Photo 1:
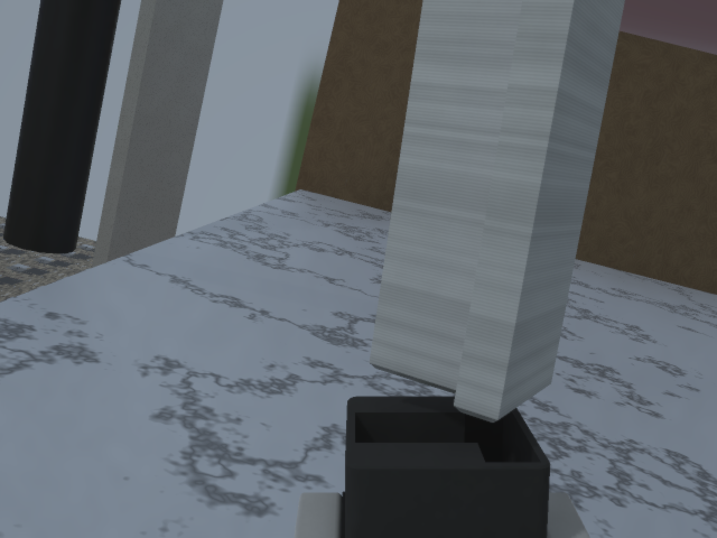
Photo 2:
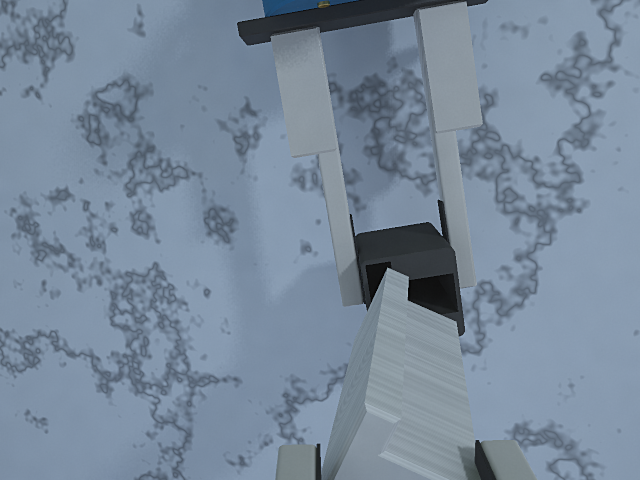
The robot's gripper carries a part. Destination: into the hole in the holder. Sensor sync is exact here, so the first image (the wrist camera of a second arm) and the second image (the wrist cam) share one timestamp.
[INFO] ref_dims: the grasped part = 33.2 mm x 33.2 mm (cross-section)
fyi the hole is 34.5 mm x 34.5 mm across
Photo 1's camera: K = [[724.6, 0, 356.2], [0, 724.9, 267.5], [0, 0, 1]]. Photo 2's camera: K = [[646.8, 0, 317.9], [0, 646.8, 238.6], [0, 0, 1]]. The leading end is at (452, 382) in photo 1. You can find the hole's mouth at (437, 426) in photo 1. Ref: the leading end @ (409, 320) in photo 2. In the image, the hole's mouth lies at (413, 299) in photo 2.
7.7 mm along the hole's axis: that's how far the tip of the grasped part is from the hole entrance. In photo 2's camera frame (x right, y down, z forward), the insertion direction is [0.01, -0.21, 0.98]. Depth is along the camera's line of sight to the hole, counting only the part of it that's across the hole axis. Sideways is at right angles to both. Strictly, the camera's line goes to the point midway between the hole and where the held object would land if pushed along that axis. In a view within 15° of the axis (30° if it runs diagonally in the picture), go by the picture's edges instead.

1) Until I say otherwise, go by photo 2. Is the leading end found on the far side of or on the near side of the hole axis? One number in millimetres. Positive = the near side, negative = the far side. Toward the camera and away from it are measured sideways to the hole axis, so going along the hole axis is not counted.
-4.8

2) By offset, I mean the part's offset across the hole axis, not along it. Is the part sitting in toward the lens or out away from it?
out

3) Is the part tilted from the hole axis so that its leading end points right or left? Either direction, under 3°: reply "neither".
right

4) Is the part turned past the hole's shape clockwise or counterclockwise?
clockwise
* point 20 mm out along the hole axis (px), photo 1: (439, 333)
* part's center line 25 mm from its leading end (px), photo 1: (471, 268)
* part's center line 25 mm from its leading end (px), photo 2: (408, 344)
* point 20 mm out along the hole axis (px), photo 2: (420, 315)
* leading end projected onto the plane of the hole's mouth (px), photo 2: (406, 313)
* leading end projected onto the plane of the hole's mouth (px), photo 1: (451, 416)

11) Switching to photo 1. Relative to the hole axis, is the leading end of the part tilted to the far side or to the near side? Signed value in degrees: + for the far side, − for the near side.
-1
